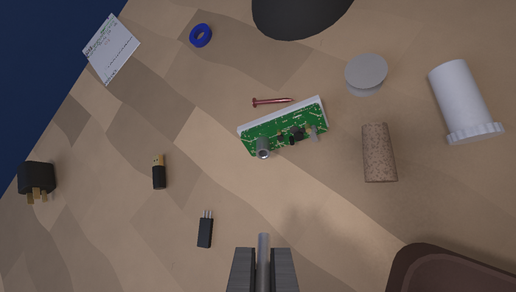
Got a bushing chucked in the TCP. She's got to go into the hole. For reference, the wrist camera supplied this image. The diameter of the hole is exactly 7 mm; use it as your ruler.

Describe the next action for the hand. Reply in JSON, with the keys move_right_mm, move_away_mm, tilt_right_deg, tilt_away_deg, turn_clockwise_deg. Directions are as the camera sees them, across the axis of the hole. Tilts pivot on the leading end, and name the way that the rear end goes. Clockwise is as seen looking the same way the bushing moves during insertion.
{"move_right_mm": 0.0, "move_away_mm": 3.2, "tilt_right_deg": 2, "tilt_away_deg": 1, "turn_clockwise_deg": 0}

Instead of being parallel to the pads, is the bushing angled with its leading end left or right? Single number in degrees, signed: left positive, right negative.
-2

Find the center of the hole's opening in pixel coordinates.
(263, 154)

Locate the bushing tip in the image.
(264, 235)

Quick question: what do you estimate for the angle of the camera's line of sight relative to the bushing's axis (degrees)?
61°

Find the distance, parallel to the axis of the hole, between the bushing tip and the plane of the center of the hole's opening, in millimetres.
66.5 mm

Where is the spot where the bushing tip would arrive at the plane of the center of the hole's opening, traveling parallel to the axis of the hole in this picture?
(263, 150)
